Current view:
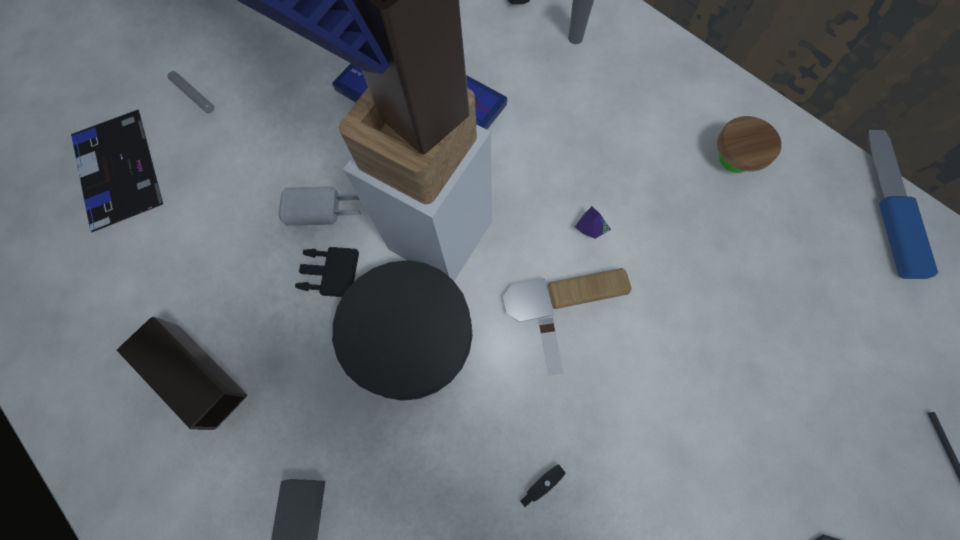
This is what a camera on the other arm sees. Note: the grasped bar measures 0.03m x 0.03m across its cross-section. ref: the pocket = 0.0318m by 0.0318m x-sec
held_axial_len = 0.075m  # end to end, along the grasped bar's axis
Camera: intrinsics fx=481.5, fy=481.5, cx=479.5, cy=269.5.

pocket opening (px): (406, 108)
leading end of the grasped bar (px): (424, 115)
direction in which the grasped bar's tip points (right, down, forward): [0.04, 0.32, 0.95]
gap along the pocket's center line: 6.9 mm
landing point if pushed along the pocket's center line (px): (426, 124)
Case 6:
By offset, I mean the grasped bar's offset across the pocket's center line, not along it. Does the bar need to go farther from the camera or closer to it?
Farther from the camera, by 11.2 mm.
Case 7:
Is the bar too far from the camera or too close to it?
Too close to the camera, by 11.2 mm.
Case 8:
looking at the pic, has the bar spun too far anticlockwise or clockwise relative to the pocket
clockwise
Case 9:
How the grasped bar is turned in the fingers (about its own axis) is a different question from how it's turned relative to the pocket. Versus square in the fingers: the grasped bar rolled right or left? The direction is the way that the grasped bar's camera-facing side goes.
left
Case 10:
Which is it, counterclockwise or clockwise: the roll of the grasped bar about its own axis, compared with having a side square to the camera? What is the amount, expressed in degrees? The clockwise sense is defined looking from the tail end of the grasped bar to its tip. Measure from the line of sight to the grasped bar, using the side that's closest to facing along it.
32 degrees counterclockwise
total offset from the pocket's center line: 13.3 mm
